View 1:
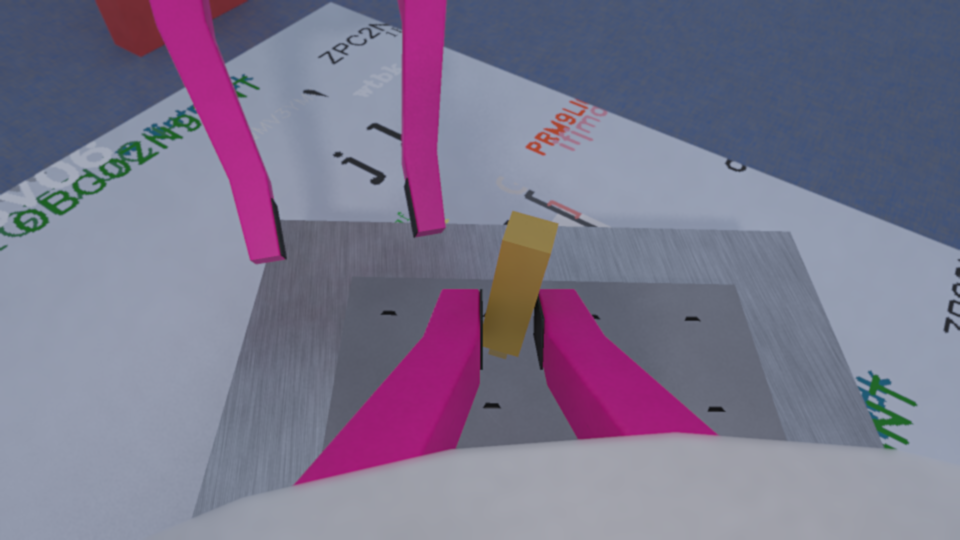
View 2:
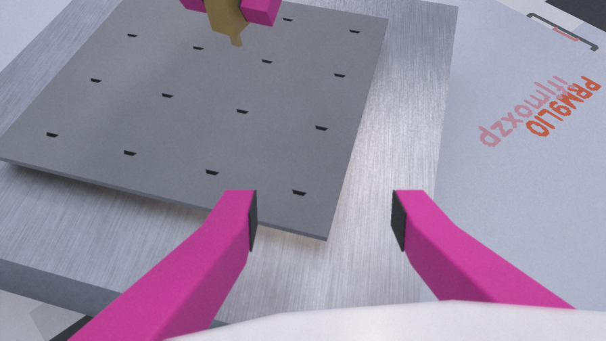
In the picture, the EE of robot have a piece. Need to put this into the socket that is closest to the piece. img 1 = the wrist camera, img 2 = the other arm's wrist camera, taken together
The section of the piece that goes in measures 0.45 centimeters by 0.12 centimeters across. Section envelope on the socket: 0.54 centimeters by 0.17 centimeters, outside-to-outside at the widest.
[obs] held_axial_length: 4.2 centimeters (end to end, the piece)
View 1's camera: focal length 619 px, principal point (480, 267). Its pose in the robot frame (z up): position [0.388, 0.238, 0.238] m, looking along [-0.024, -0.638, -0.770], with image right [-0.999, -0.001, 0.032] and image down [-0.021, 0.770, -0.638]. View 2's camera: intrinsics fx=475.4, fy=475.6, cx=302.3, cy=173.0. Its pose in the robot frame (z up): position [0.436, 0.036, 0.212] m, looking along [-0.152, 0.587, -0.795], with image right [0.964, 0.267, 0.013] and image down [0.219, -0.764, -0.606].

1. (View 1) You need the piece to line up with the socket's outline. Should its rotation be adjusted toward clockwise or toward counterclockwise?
It should be adjusted toward counterclockwise.

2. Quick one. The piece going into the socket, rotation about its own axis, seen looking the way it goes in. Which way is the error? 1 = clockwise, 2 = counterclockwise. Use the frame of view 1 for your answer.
1

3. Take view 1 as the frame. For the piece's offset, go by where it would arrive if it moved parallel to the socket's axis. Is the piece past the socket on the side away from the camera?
No

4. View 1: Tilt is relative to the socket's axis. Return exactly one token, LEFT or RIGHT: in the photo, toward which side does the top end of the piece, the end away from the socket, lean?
RIGHT

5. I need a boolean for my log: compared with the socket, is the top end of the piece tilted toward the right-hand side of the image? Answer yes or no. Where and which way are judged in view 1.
yes

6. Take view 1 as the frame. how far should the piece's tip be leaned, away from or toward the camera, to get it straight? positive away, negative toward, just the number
+3.2°

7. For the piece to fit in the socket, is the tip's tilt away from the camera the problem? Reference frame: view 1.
No
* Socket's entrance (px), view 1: (491, 405)
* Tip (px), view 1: (497, 355)
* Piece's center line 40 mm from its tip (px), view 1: (528, 239)
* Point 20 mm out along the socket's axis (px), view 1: (495, 369)
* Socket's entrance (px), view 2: (242, 111)
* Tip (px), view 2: (236, 45)
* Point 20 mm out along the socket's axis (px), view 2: (237, 71)
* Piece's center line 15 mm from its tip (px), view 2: (226, 6)
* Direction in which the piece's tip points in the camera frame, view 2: [0.10, 0.59, 0.80]
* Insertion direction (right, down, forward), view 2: [-0.01, 0.61, 0.79]
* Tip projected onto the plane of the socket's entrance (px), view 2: (243, 108)
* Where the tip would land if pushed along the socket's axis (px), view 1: (491, 412)

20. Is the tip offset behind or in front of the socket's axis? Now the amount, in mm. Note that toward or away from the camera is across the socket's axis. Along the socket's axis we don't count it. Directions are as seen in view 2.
Behind, 2 mm

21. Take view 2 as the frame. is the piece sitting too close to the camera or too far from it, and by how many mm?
too far from the camera, 2 mm
